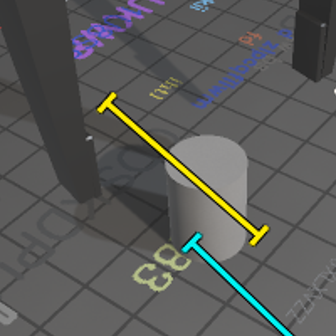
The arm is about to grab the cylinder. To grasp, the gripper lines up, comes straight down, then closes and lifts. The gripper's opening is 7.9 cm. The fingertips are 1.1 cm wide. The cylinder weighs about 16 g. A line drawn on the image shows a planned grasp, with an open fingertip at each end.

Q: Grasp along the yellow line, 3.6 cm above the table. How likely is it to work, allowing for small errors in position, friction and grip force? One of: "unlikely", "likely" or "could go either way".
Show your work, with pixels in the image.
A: Open fingertips: (106, 102) and (259, 235)
Way in: clear.
Between the pads: nothing. They close 0.2 cm short of it.
Answer: unlikely
